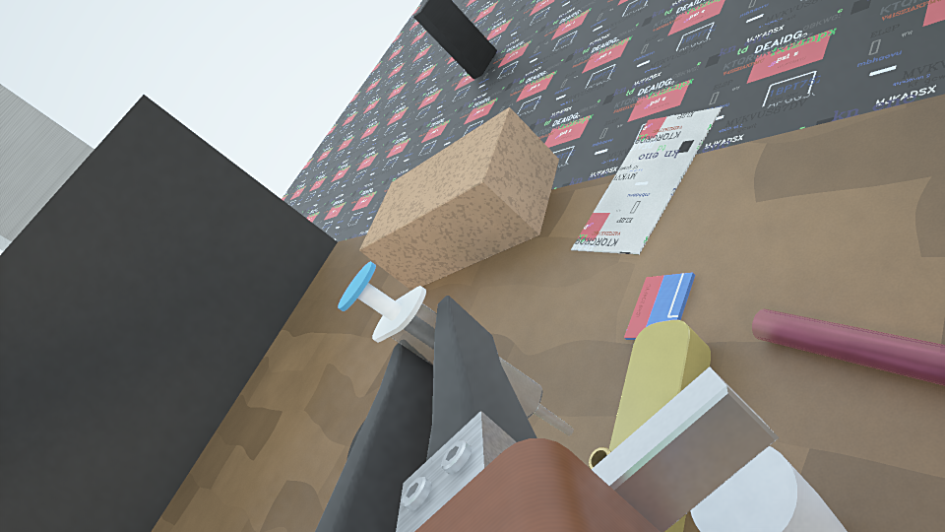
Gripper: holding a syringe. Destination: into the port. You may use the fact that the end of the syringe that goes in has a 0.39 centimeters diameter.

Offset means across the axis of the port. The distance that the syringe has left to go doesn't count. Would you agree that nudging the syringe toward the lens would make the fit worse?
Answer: No

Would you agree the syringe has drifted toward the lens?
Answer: No

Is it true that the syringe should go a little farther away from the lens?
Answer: No

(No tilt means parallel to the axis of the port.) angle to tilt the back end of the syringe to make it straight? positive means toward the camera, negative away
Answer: +10°

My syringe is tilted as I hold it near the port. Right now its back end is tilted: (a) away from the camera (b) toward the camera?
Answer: a

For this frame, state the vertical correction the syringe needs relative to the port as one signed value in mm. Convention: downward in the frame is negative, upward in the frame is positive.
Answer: -1.6 mm

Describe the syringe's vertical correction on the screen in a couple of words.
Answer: Move it down
